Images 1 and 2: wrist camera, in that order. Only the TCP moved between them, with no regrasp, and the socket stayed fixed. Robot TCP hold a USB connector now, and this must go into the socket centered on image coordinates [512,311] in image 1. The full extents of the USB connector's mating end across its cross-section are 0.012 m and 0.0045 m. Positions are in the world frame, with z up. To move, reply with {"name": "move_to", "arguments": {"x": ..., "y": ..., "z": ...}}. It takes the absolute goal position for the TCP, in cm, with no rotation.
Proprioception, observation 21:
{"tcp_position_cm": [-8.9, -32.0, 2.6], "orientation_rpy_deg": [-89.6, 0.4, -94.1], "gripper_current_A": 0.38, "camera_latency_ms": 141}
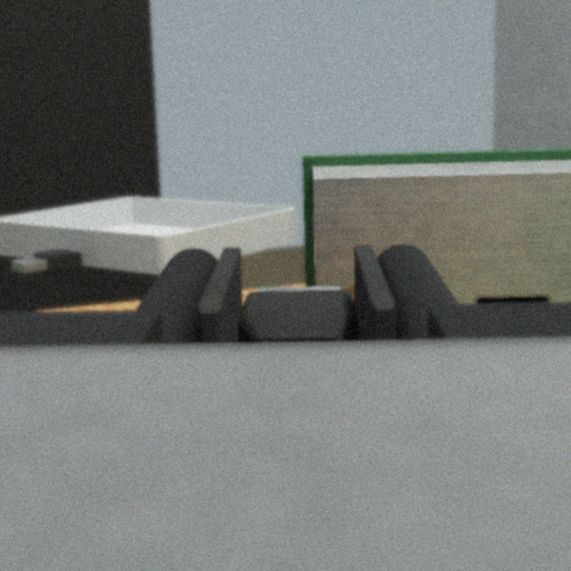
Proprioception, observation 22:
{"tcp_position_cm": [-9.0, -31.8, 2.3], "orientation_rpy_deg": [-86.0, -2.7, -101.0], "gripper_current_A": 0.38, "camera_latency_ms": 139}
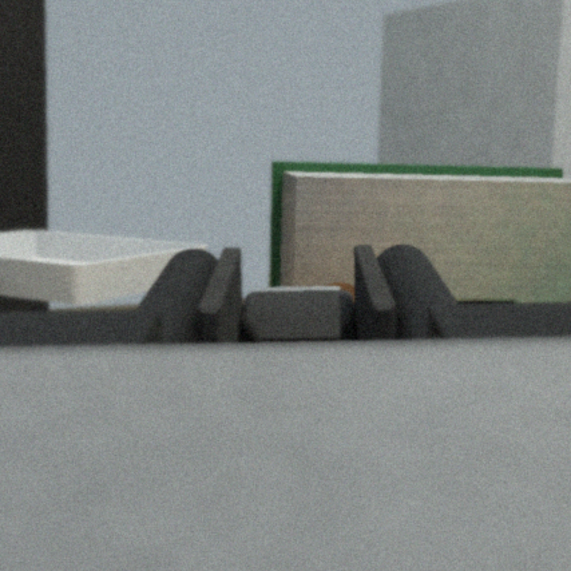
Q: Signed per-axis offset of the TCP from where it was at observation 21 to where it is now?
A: [-0.1, 0.2, -0.3]
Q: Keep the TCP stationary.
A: {"name": "move_to", "arguments": {"x": -9.0, "y": -31.8, "z": 2.3}}
